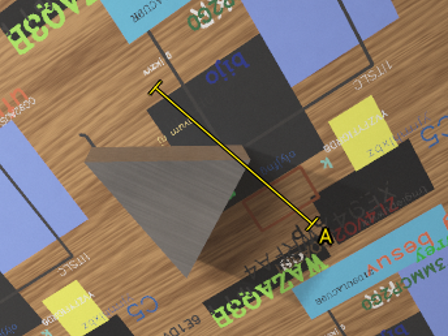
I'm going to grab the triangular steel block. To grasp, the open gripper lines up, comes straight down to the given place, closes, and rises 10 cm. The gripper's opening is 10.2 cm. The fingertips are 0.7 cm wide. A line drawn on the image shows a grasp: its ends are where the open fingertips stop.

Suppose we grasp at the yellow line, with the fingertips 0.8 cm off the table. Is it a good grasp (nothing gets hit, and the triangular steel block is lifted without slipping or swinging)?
No
